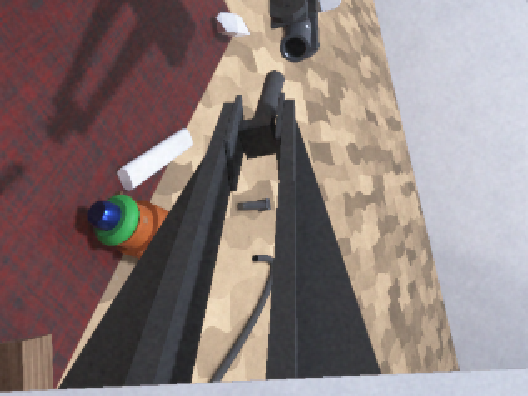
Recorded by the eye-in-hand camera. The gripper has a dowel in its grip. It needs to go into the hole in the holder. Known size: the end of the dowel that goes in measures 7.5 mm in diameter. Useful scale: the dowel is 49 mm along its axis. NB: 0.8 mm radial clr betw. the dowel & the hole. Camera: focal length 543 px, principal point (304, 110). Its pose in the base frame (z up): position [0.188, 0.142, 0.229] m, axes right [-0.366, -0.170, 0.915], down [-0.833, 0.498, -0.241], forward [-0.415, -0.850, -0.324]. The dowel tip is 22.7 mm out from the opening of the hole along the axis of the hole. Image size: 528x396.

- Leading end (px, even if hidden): (275, 78)
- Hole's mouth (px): (294, 48)
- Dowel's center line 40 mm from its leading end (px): (262, 127)
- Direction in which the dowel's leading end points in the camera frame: [0.06, -0.45, 0.89]
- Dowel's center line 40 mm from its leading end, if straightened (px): (264, 128)
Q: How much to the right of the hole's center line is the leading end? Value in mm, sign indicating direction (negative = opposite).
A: -5.5
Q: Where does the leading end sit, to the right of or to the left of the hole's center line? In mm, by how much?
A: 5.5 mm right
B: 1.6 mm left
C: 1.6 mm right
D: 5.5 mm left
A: D
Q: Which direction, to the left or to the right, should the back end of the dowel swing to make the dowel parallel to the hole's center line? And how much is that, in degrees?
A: Right, 1.0 degrees
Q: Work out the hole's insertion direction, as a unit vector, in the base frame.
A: [0.00, -0.99, -0.14]
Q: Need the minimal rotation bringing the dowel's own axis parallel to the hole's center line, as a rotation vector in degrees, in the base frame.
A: [1, 0, 1]
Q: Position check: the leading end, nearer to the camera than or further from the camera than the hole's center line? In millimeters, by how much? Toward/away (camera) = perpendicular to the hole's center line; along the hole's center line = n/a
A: Further, 5.1 mm
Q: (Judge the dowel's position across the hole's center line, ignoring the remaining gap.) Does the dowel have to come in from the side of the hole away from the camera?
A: Yes
